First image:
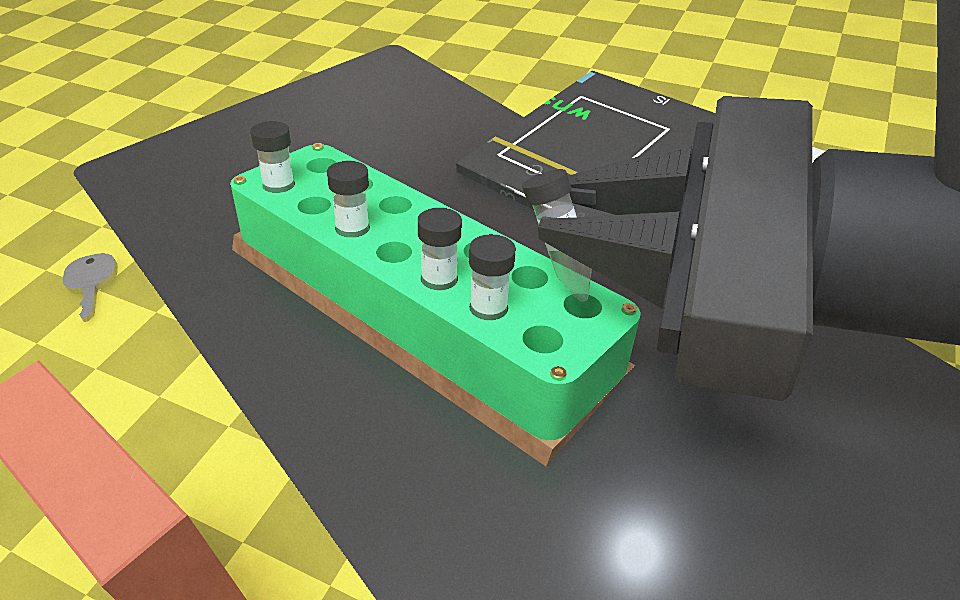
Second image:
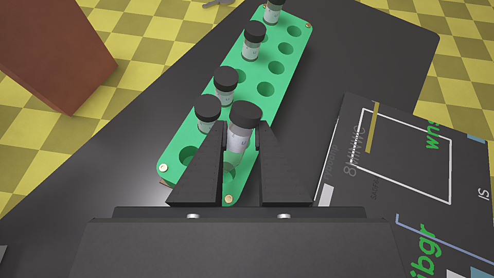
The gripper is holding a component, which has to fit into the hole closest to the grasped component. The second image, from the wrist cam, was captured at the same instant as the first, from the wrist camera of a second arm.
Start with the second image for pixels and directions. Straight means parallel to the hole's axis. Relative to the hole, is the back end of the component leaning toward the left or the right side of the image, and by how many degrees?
Toward the right side, 9 degrees

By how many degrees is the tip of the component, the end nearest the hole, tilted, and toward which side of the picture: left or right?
9° to the left

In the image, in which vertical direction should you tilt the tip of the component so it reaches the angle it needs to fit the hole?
Up

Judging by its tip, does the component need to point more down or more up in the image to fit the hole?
up
